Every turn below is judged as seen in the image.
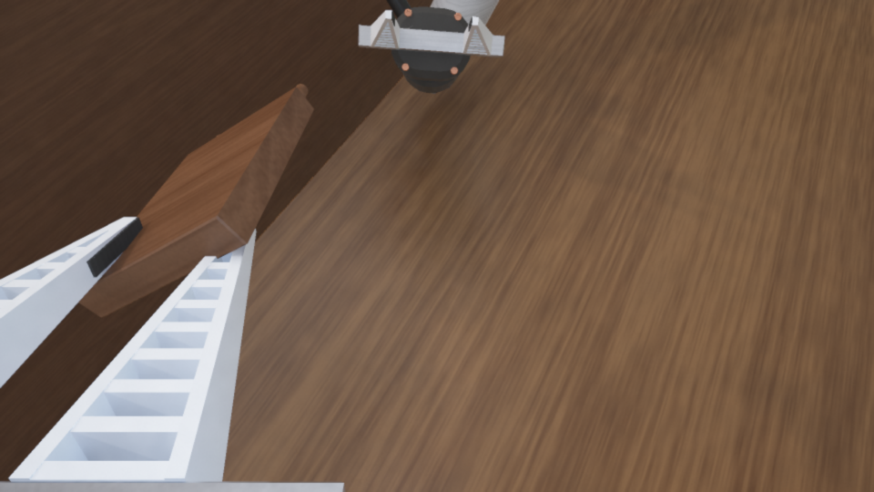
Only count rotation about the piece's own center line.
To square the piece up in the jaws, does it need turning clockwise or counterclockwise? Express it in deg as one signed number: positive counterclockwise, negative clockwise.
-29.9
